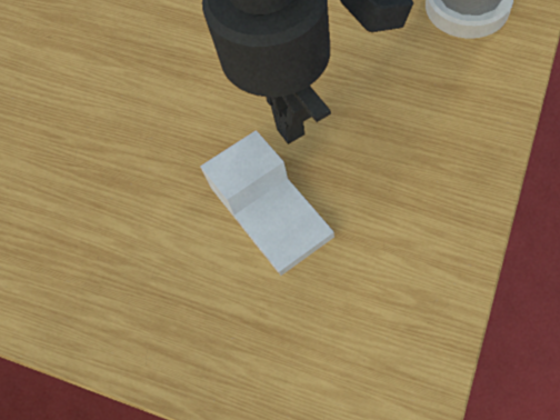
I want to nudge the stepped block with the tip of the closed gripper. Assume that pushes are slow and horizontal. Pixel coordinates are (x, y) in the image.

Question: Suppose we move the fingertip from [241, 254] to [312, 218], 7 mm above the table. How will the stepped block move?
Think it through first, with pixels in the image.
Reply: In the image, it goes mostly right.
The center of mass is at [257, 190]. Projected to the push's height, it's at [259, 195].
The push's line passes below the center of mass.
Pushing right, below the center of mass, turns it counterclockwise.
Answer: It slides, and turns counterclockwise by about 50° (seen from above).
